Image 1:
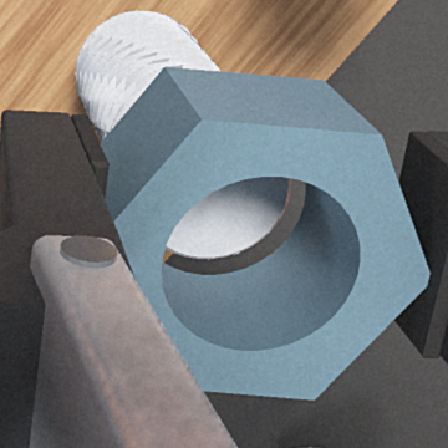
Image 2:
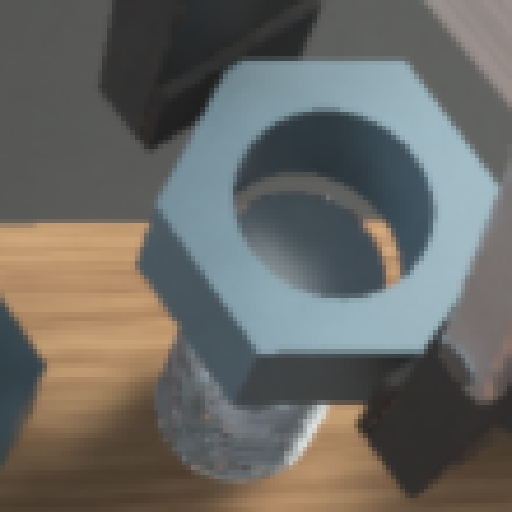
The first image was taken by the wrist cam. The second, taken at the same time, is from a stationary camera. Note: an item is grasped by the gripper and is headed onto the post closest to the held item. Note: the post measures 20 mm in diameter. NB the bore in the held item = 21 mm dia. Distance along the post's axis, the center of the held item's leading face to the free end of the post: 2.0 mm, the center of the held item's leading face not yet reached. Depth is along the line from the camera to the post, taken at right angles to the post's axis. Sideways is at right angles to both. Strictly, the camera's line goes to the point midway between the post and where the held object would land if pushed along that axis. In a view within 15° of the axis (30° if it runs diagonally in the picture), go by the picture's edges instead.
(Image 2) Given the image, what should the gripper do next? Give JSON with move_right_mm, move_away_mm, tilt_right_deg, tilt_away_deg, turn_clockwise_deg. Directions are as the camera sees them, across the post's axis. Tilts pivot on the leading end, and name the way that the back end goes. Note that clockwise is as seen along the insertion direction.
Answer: {"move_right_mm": 0.0, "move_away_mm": 0.0, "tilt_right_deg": 0, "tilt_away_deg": 0, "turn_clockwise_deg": 0}
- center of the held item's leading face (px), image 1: (217, 197)
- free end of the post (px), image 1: (213, 191)
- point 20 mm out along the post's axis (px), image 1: (263, 270)
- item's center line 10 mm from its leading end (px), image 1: (241, 235)
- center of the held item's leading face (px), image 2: (303, 263)
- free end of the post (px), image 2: (300, 270)
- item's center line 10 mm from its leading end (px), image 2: (321, 228)
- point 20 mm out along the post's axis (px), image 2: (335, 199)
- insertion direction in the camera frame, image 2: [-0.10, 0.47, 0.88]
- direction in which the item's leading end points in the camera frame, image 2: [-0.11, 0.47, 0.88]
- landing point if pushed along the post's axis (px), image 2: (300, 270)
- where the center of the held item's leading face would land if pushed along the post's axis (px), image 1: (212, 190)
